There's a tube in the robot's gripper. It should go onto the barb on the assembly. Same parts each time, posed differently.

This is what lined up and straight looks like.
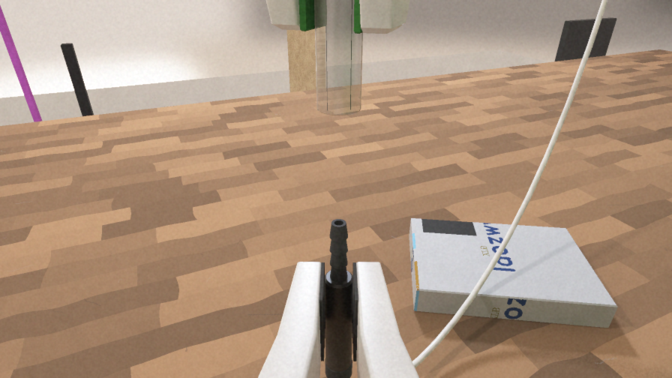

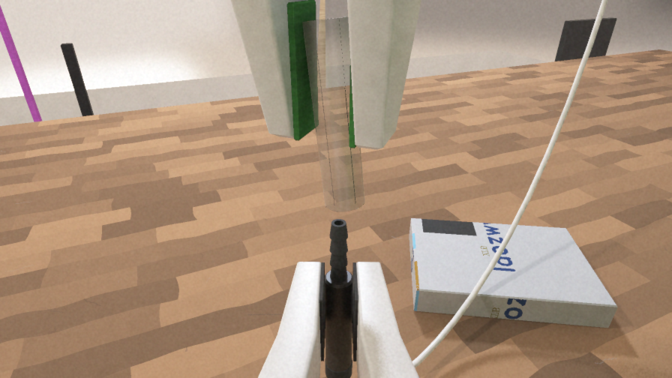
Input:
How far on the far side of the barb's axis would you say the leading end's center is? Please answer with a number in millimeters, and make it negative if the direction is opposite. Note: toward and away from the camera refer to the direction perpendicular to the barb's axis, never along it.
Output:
-2
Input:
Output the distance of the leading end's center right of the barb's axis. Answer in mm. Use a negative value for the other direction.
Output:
1
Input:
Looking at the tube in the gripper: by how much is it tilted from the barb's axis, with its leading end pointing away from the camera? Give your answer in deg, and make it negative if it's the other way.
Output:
-4
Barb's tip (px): x=338, y=222

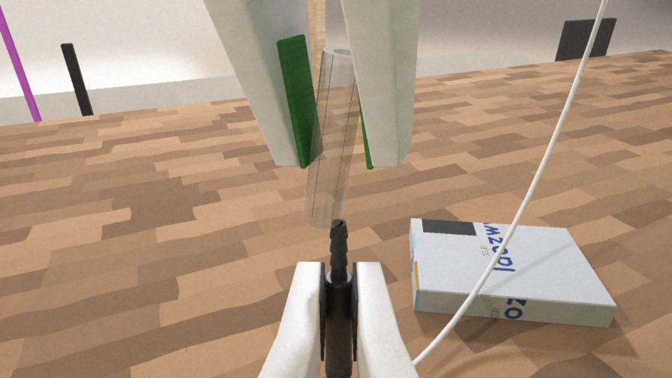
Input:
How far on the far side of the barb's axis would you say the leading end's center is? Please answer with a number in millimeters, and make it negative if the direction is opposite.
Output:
1
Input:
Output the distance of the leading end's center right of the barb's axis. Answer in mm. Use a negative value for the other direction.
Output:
-4
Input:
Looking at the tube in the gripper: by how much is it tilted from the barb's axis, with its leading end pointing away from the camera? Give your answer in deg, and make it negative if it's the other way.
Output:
3
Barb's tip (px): x=338, y=222

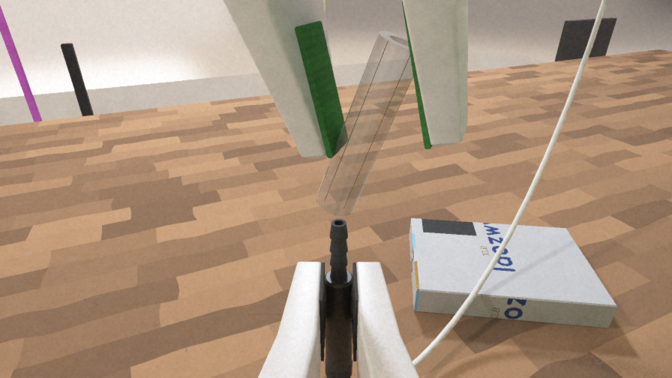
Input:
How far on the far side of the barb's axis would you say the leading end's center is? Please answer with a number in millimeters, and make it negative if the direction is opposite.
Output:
0
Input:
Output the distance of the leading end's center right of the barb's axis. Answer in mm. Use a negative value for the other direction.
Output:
-1
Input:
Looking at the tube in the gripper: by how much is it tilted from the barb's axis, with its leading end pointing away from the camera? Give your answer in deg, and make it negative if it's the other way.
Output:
7
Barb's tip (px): x=338, y=222

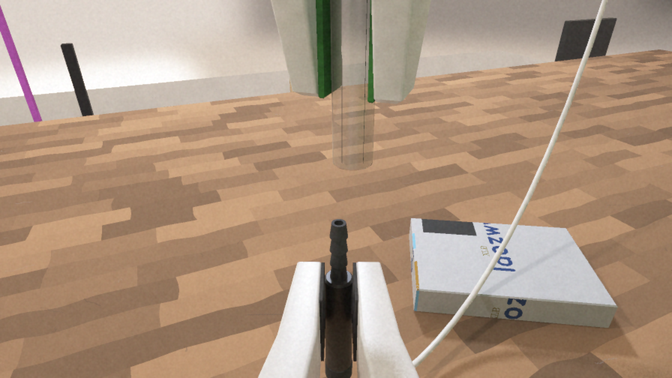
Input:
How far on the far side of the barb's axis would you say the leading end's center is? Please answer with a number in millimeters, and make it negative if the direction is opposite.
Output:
3
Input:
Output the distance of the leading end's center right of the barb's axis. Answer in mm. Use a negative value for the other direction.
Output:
3
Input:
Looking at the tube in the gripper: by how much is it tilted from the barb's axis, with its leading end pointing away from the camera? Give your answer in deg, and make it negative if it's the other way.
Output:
0
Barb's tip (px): x=338, y=222

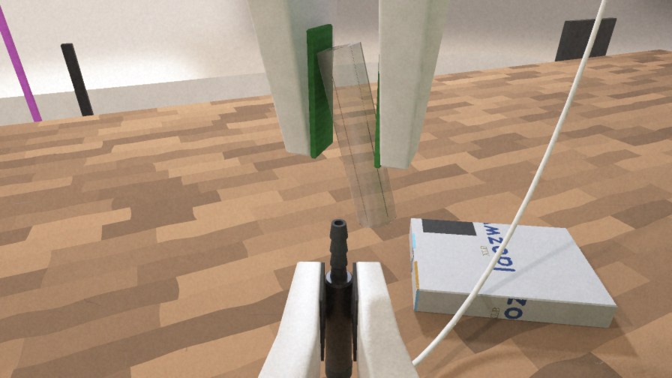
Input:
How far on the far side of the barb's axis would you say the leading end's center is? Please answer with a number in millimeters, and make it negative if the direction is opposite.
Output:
-1
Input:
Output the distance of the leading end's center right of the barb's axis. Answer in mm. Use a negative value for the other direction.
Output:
9
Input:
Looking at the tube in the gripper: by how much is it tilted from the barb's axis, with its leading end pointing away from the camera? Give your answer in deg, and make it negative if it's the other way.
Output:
-4
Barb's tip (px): x=338, y=222

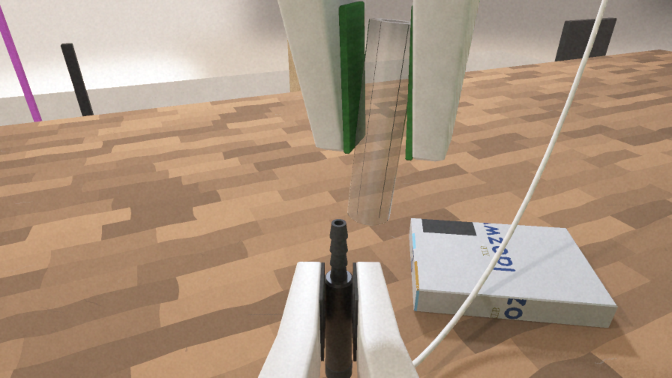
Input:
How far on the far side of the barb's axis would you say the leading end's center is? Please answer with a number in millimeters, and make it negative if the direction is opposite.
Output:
-7
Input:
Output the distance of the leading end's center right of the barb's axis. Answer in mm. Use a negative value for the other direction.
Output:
7
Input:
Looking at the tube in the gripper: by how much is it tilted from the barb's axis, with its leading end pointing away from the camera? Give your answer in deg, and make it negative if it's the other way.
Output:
-1
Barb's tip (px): x=338, y=222

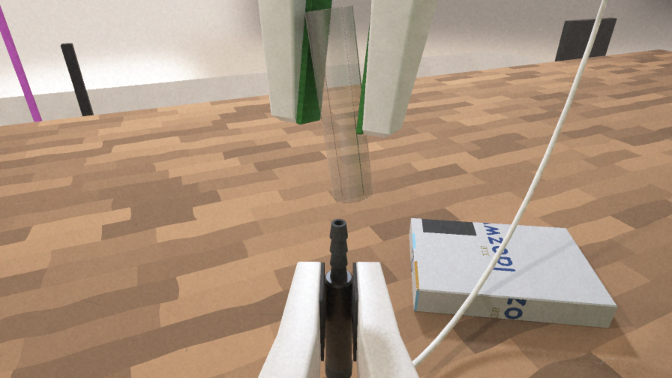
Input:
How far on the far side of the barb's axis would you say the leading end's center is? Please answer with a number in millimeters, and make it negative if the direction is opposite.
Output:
-1
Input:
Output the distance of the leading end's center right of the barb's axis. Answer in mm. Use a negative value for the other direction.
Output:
3
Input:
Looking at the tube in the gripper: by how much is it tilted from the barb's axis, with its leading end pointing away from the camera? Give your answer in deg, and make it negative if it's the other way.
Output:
-2
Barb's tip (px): x=338, y=222
